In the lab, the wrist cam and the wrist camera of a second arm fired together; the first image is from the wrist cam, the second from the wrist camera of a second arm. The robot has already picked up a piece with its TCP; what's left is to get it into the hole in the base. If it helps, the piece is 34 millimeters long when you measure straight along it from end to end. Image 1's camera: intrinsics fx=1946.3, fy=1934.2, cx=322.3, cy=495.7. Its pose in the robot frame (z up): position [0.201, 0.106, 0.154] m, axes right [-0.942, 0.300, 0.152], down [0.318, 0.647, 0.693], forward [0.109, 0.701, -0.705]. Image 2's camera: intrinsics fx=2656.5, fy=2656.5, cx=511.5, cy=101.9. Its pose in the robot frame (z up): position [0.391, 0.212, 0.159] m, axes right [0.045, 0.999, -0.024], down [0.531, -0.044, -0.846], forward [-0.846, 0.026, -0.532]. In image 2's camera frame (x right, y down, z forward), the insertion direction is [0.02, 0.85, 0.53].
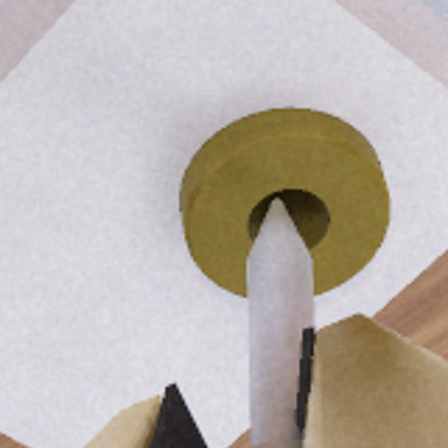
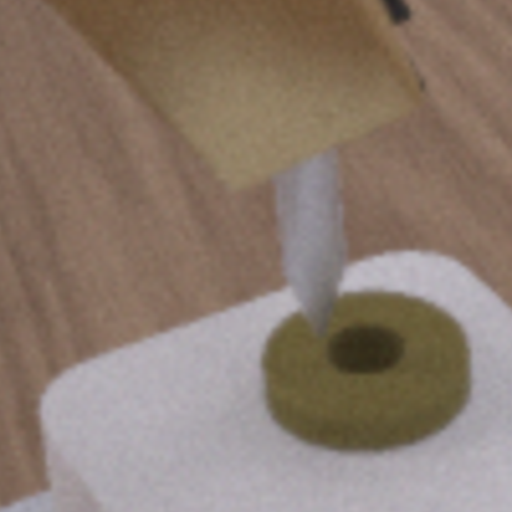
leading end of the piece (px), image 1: (277, 202)
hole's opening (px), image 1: (288, 223)
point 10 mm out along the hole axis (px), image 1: (306, 297)
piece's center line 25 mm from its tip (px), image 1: (285, 416)
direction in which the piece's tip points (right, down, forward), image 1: [-0.04, -0.73, 0.68]
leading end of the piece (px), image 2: (320, 334)
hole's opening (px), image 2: (365, 349)
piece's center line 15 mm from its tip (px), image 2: (309, 198)
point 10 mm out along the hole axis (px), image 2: (359, 251)
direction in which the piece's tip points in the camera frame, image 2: [0.01, 0.78, 0.63]
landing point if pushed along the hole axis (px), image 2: (321, 351)
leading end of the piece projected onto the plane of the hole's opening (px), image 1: (274, 189)

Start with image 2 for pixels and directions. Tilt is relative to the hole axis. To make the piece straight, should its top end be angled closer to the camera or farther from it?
It should be angled farther from the camera.

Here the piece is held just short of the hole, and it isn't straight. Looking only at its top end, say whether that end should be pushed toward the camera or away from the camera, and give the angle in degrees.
Away from the camera, 6.9°
